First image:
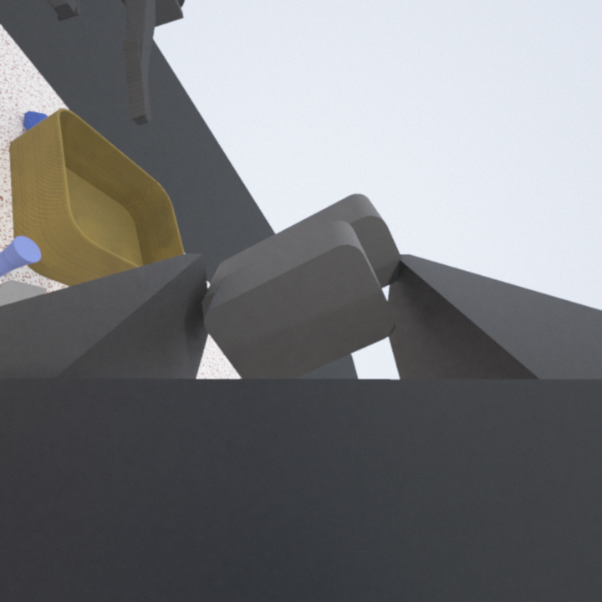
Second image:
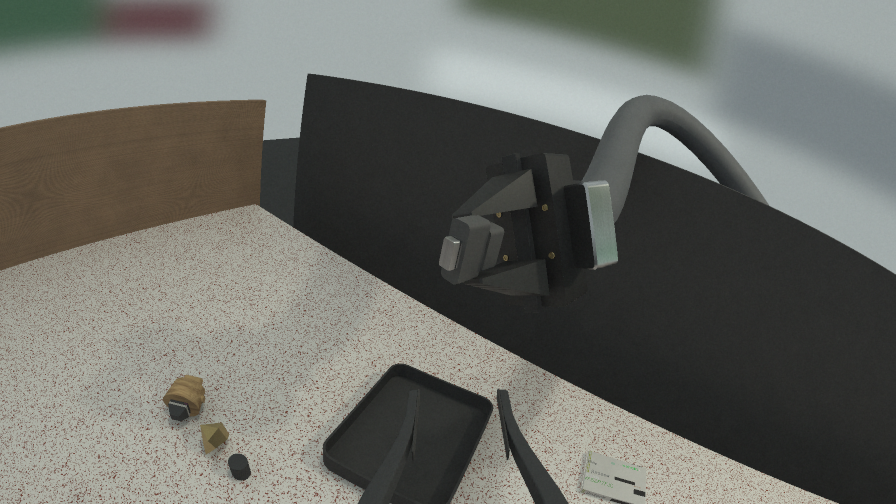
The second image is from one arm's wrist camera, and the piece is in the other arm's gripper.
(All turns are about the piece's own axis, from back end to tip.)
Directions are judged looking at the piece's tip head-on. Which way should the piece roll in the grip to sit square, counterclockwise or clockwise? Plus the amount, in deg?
28.3° counterclockwise
